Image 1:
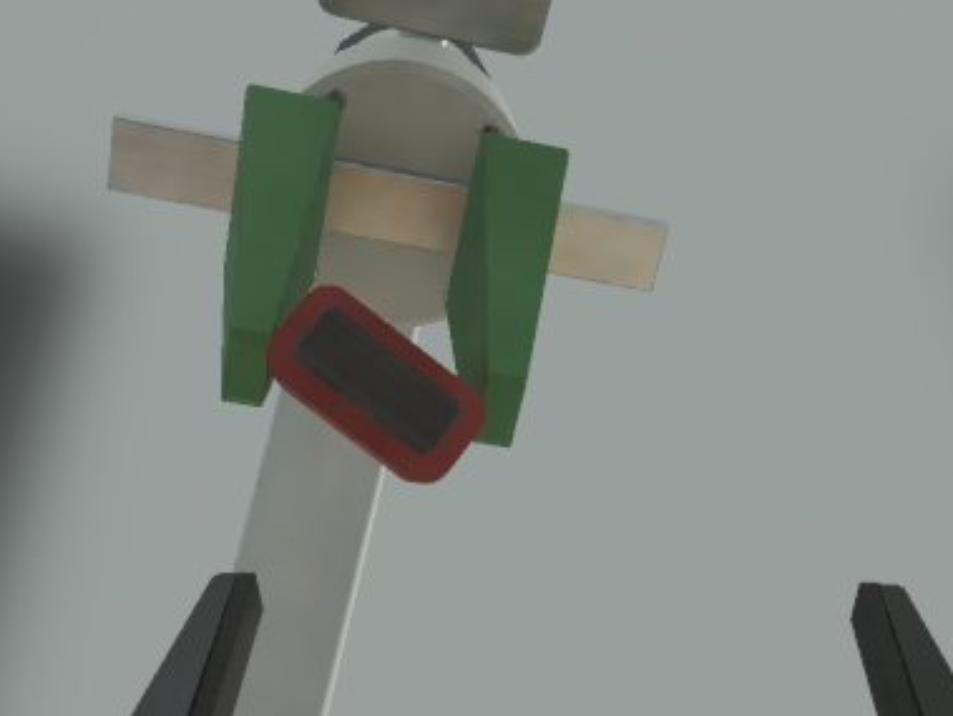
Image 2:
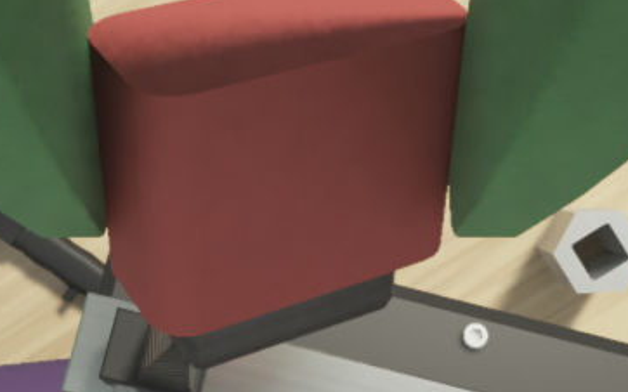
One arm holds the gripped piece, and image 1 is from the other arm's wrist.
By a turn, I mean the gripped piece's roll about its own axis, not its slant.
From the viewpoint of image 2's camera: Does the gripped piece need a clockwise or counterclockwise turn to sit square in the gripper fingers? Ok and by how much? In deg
28.1 deg clockwise
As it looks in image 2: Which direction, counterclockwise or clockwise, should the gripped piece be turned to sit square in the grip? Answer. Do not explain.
Clockwise
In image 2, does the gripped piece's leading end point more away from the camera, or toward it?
Away
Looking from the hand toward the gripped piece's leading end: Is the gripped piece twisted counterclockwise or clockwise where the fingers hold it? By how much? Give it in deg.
28.1 deg counterclockwise
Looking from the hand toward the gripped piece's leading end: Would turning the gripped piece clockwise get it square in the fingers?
Yes
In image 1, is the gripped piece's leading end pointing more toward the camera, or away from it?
Toward
